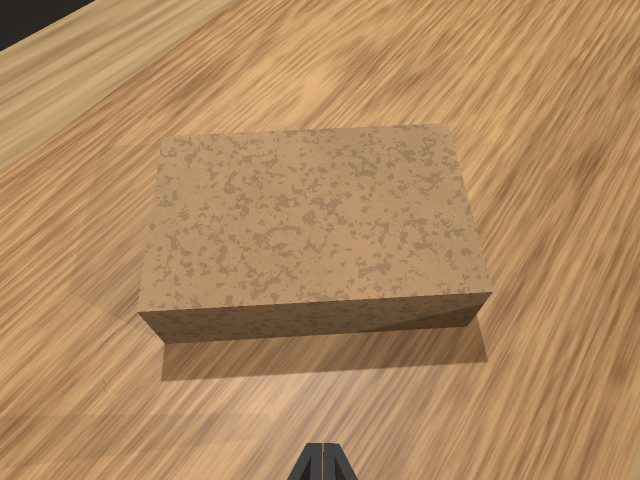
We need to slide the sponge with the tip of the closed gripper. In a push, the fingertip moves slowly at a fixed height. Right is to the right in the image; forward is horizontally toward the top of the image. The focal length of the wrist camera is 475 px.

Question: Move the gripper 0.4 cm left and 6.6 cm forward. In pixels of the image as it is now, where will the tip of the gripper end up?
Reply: (311, 240)

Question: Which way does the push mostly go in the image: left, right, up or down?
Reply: up

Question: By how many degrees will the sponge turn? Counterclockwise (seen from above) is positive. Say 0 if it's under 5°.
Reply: 0

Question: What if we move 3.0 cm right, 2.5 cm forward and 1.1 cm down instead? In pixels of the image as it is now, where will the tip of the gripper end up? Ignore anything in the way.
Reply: (419, 371)

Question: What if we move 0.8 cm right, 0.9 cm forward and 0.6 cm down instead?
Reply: (349, 419)

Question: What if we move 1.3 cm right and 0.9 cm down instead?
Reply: (368, 456)
